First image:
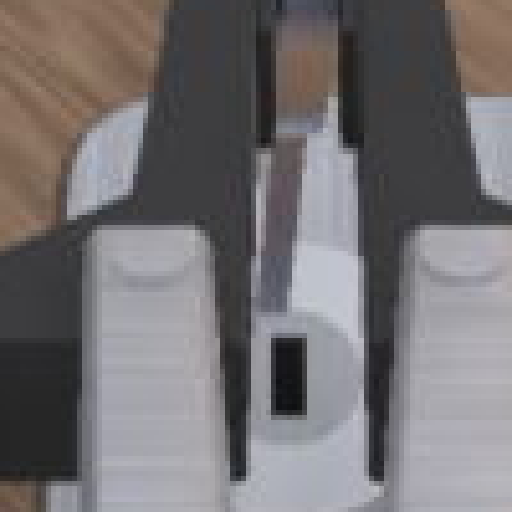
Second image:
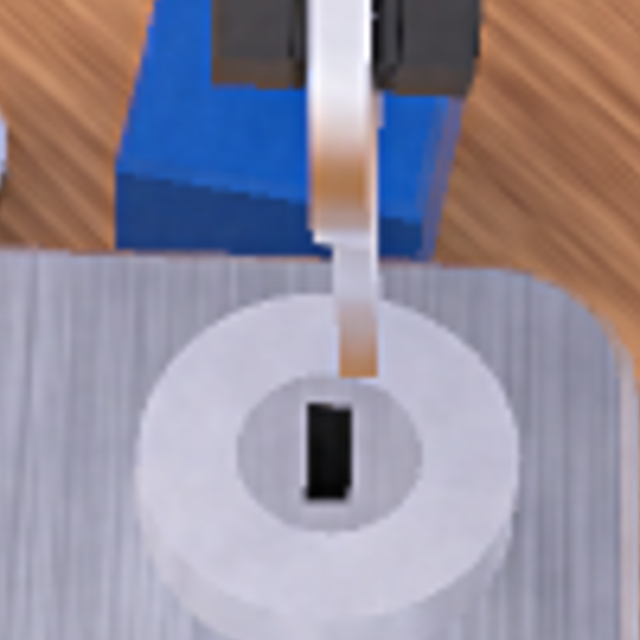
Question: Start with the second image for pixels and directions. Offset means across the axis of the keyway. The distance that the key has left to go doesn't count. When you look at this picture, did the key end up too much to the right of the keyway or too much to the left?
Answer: right
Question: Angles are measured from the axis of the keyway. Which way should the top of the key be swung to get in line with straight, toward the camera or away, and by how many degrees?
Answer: Away from the camera, 6°
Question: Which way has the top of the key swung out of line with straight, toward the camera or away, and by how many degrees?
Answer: Toward the camera, 6°
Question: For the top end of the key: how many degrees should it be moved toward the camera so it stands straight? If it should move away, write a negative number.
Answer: -6°
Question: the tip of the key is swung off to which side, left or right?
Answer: right
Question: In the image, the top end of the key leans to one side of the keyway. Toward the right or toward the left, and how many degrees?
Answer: Toward the left, 3°
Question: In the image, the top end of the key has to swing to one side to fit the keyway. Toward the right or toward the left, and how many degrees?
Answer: Toward the right, 3°
